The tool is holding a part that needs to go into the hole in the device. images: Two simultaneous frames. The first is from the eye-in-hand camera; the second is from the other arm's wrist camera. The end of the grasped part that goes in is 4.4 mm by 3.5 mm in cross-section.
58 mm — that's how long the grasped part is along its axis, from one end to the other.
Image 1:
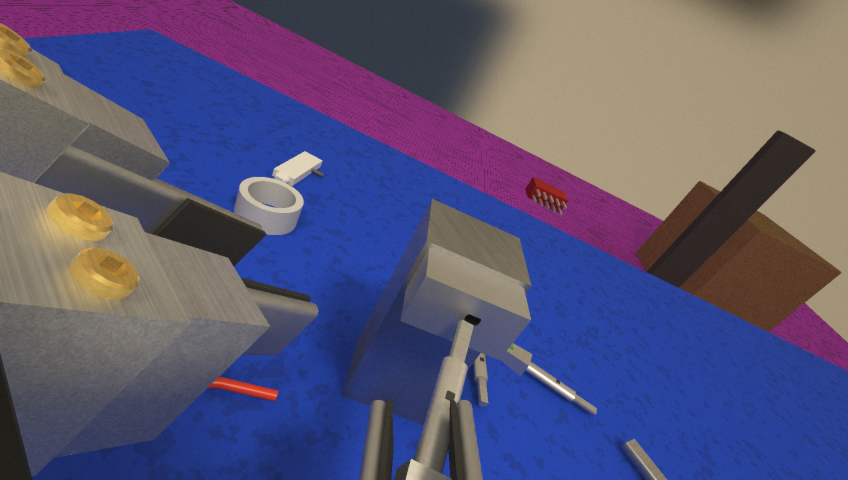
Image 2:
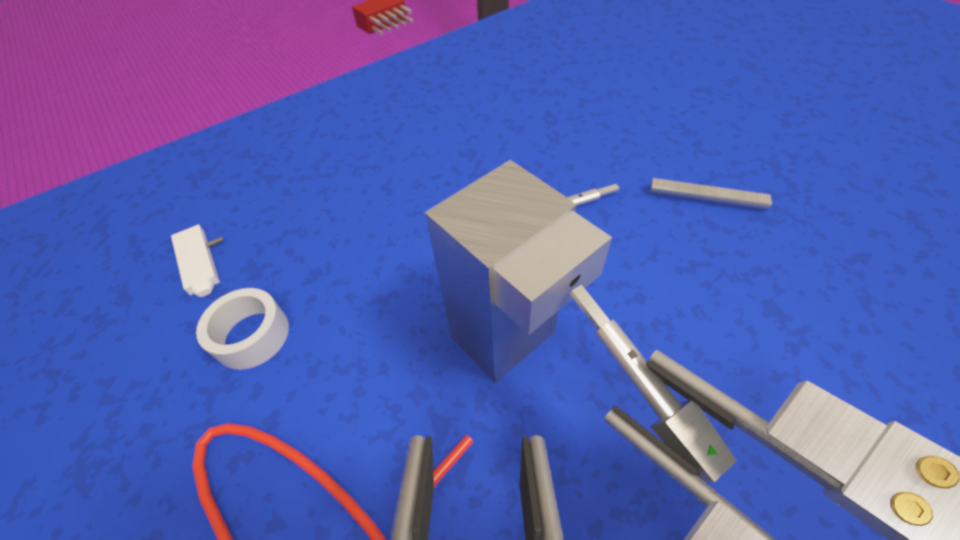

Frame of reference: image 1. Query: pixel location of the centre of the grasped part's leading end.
(466, 324)
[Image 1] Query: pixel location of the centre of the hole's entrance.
(472, 319)
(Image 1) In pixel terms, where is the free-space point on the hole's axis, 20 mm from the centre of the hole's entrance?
(474, 373)
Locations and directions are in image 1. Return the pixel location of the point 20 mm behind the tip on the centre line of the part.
(449, 386)
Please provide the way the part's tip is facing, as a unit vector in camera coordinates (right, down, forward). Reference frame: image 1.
[0.28, -0.64, 0.72]
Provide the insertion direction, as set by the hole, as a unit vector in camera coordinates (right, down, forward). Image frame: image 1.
[0.07, -0.51, 0.86]
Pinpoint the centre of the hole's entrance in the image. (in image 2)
(574, 280)
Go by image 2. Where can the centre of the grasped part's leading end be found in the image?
(575, 289)
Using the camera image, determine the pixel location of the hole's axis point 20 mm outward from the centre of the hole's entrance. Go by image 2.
(630, 323)
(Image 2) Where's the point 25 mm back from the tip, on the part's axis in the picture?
(631, 360)
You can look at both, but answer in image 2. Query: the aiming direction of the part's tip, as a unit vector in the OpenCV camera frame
[-0.55, -0.78, 0.30]
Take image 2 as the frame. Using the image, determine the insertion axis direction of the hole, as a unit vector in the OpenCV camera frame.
[-0.65, -0.58, 0.49]
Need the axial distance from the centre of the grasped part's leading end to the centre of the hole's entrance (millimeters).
1.8
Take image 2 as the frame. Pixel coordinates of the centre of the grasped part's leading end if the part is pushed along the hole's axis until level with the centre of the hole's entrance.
(570, 285)
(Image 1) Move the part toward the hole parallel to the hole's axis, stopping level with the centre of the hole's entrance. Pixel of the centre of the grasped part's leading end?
(466, 320)
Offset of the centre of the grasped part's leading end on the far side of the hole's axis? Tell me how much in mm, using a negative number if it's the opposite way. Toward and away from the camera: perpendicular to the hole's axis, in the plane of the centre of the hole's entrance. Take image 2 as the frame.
0.0
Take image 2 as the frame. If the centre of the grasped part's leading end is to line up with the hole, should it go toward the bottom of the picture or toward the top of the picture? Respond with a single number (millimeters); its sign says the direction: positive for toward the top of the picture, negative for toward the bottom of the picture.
1.9
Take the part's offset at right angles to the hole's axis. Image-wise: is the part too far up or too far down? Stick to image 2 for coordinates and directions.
Too far down
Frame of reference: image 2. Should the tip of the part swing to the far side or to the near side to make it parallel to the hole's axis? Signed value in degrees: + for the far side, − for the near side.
9
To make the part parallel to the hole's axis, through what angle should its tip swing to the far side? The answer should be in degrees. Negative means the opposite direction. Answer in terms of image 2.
9
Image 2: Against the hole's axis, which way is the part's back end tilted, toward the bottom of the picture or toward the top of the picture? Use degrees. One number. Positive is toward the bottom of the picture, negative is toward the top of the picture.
14
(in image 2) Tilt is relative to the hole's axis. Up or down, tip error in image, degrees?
Up 14°
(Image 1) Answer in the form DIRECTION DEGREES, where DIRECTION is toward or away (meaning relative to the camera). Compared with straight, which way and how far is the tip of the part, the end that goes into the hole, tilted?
toward 10
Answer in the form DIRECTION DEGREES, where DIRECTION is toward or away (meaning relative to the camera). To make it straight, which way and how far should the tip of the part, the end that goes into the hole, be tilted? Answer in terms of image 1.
away 10
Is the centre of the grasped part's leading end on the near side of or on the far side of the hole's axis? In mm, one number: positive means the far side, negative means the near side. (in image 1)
0.0
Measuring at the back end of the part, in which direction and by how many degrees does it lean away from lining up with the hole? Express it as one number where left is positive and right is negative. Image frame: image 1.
+13°
